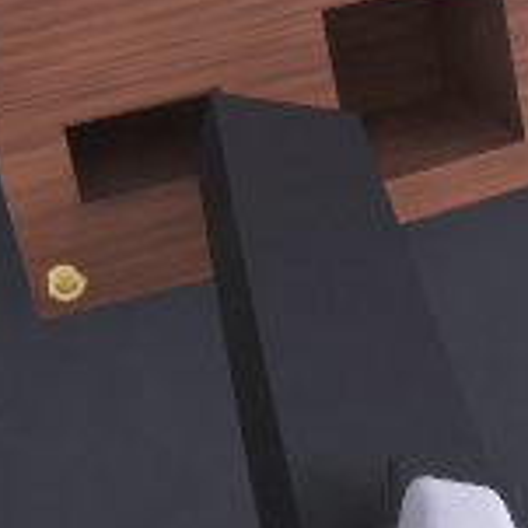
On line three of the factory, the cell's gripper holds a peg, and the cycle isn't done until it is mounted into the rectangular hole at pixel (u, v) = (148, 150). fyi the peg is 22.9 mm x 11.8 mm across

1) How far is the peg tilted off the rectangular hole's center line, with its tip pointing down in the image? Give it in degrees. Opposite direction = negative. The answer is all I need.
-20
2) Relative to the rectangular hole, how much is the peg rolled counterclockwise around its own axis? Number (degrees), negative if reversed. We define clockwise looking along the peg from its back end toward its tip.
-22
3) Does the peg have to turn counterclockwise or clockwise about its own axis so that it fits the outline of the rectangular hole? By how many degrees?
22° counterclockwise
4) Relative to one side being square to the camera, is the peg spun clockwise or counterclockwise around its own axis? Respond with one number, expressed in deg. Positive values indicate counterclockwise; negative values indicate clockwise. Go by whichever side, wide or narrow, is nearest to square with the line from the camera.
-26
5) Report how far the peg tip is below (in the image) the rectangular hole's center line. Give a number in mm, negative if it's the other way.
-1.8
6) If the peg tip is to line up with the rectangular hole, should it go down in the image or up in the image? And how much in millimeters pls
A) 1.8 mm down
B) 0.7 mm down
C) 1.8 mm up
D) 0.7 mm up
A
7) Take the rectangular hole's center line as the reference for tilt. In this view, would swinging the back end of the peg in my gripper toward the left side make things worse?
Yes
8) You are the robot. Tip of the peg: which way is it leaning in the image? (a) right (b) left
a
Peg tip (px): (276, 133)
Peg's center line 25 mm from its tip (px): (303, 238)
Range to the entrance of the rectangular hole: 18.5 cm
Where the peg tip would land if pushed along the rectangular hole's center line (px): (272, 130)
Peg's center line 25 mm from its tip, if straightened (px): (319, 182)
